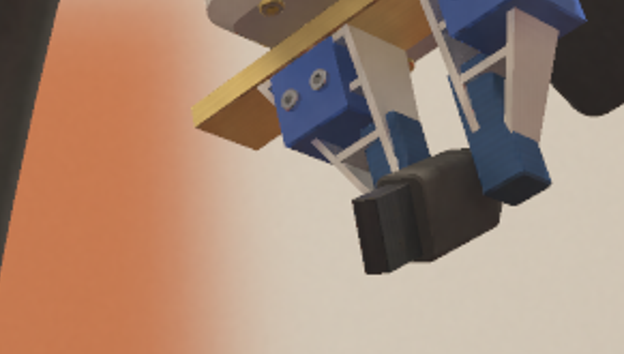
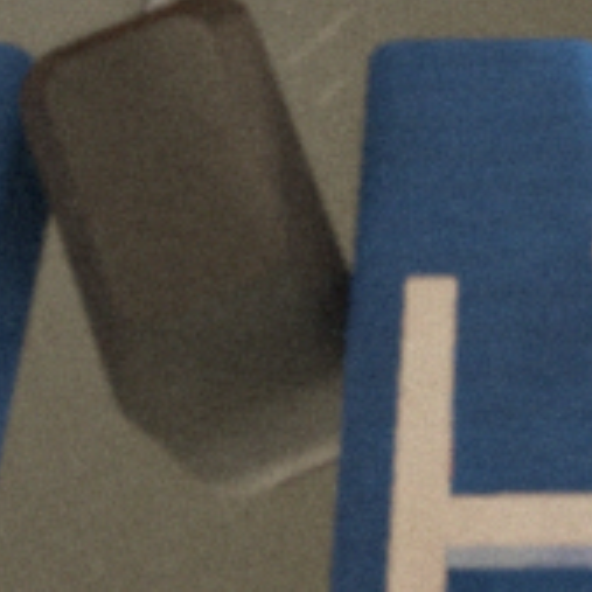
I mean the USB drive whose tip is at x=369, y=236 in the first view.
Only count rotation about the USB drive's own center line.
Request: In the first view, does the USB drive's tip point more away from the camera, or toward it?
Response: Toward
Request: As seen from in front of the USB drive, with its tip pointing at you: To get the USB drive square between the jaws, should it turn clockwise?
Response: No
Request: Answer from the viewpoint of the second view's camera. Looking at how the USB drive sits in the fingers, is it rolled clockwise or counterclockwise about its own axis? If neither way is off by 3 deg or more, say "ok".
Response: Counterclockwise
